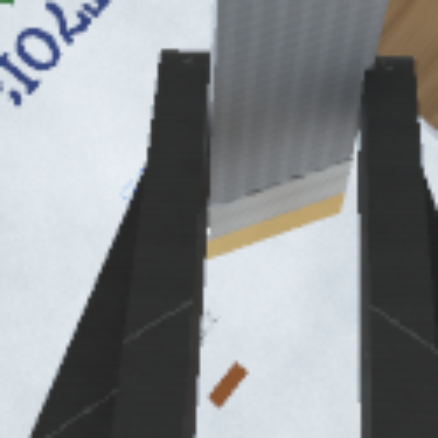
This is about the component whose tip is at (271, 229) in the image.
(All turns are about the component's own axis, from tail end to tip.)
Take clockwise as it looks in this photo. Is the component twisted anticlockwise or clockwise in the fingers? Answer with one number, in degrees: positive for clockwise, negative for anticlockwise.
-22
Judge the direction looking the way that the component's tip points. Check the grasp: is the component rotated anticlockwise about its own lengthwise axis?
yes
